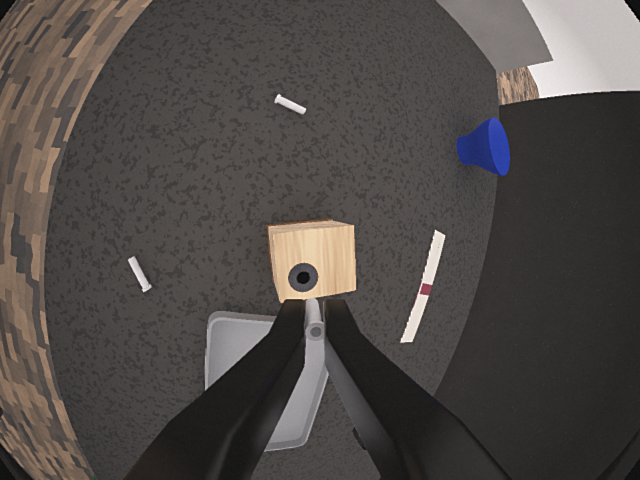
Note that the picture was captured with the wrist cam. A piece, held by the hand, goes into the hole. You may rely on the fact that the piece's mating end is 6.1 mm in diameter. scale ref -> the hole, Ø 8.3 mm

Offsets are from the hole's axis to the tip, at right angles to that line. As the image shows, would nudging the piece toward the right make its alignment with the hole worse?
No
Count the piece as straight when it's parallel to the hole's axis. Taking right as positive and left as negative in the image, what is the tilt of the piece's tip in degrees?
10°
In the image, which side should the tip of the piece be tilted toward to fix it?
Left
